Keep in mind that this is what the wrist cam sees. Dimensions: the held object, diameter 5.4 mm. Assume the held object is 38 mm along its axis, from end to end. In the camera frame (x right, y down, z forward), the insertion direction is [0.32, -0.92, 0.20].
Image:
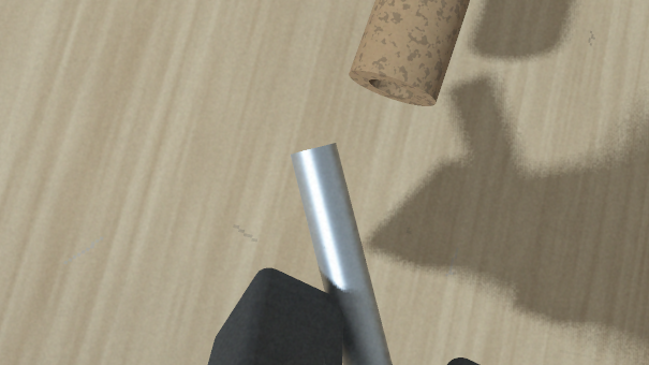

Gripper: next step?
Swing the held object's tail end 34° left and 8° closer to the camera, pivoting on its leading end. Move the held object 6.4 mm right and 2.8 mm farther from the camera. Then guide it straight in.
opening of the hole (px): [392, 89]
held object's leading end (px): [313, 148]
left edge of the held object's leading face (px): [290, 154]
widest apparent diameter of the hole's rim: 49 px
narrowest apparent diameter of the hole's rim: 11 px
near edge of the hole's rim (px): [394, 83]
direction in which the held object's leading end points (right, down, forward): [-0.25, -0.97, 0.05]
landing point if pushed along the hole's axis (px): [343, 65]
